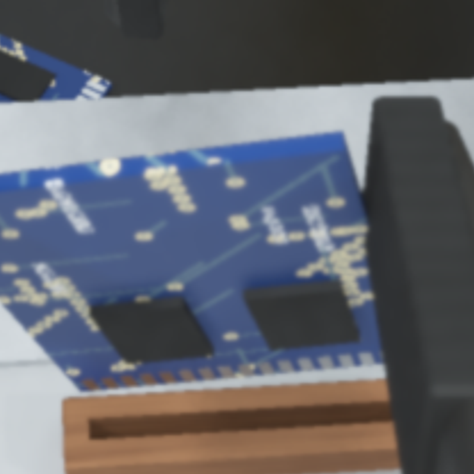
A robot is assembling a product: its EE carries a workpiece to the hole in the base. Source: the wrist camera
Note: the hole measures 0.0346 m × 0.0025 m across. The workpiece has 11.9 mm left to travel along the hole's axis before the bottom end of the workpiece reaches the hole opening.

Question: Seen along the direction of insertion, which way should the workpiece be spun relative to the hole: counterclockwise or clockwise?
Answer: It should be spun counterclockwise.

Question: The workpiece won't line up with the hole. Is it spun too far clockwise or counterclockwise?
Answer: It's spun 4° too far clockwise.

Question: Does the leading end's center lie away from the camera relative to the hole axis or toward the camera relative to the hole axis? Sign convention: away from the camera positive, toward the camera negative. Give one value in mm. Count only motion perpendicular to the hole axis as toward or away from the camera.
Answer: -0.4

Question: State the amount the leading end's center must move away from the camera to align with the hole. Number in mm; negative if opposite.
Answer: 0.4

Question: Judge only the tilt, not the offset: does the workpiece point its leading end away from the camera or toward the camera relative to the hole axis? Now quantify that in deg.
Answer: away, 10°

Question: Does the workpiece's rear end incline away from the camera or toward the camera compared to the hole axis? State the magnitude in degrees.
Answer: toward, 10°

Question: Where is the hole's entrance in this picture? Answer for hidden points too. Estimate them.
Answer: (249, 419)

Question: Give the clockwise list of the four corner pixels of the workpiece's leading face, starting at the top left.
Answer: (81, 378), (408, 346), (409, 362), (81, 393)

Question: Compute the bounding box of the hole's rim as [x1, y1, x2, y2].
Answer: [88, 399, 411, 440]

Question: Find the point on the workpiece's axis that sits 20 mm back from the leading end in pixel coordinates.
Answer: (200, 300)

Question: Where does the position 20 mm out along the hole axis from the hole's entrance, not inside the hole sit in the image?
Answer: (260, 330)

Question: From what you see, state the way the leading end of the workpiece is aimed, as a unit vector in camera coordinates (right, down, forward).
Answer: [0.24, 0.49, 0.84]

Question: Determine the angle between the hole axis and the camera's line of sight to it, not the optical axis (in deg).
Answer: 25°

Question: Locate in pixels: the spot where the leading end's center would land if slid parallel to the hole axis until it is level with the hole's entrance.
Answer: (236, 421)
